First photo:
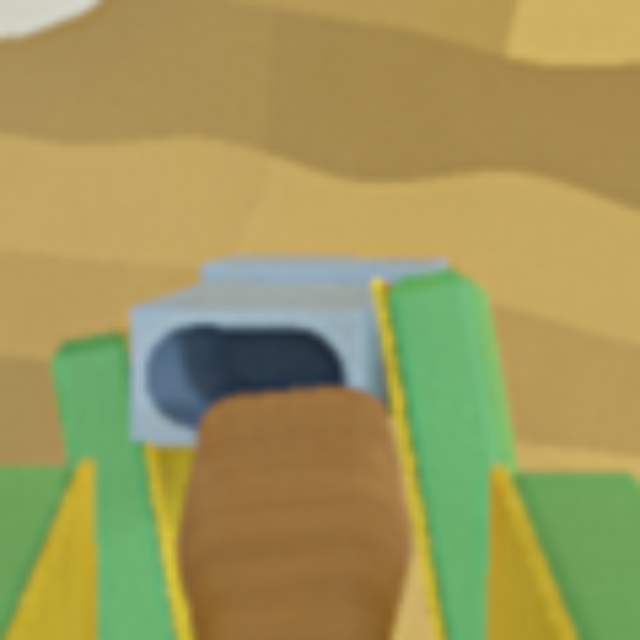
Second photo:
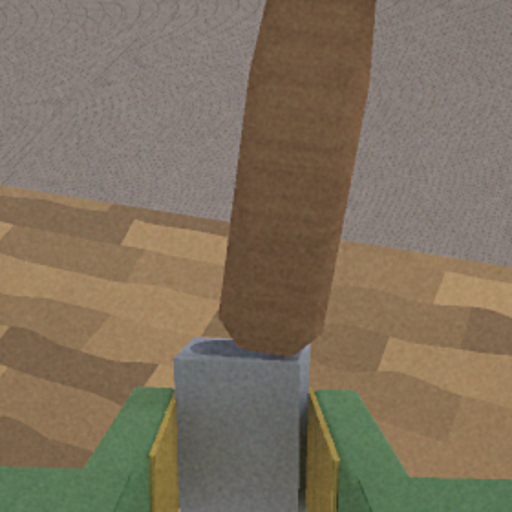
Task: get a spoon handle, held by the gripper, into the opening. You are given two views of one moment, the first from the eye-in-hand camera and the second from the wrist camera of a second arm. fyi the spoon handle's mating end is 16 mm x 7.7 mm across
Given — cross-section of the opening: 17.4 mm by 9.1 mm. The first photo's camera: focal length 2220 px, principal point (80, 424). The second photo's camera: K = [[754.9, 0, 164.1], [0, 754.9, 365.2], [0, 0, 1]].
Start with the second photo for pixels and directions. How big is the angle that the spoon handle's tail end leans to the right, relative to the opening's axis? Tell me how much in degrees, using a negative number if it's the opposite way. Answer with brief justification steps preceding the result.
Leading end at (266, 347)
30 mm back along its center line: (297, 148)
If it were straight, that would be at (265, 145)
The difference has a component of 31.3 px to the right
At about 7.21 px/mm, that's 31.3 / 7.21 = 4.3 mm
Its tail end leans asin(4.3 / 30) = 8° that way, so its leading end points to the left
Answer: +8
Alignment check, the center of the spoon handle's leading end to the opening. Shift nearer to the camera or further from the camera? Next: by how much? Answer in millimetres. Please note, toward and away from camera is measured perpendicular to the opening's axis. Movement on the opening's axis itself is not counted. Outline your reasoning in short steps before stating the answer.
The second photo: leading end at (266, 347), opening at (242, 348)
The first photo: leading end at (293, 426), opening at (244, 378)
Let g be the gap along the axis, d the offset away from the second photo's camera, and s the offset to the right in the second photo
s ≈ 3.7 mm
In the second photo it looks 0.1 mm out along the axis: 0.96 g + 0.28 d = 0.1
In the first photo it looks 5.6 mm across the axis (down is positive): -0.94 d + 0.34 s = 5.6
Solving: g = 1.5 mm, d = -4.6 mm
Answer: 4.6 mm further
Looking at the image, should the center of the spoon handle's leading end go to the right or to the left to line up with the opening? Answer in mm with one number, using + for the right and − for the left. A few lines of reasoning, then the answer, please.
Leading end at (266, 347), opening at (242, 348)
Gap along the axis ≈ 1.5 mm
Pushed straight in, it lands at (266, 356)
Its miss has a component of 23.6 px to the right
Scale that way ≈ 6.36 px/mm
Offset = 23.6 / 6.36 = 3.7 mm
Answer: -3.7
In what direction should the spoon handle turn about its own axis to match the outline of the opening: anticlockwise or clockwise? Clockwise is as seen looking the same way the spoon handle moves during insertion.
clockwise
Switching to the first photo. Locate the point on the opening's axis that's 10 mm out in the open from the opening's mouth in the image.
(221, 391)
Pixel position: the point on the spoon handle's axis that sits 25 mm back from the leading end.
(293, 498)
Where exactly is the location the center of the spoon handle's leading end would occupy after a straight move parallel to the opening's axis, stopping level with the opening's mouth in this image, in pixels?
(296, 424)
